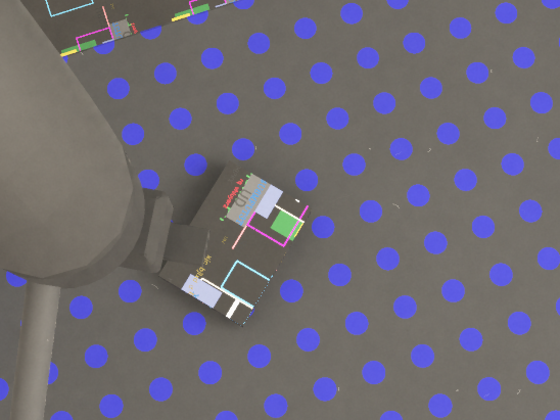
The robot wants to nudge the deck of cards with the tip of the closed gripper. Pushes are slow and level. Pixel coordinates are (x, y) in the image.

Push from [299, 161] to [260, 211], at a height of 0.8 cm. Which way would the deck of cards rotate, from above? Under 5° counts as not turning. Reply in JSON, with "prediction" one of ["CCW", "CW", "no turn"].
{"prediction": "no turn"}
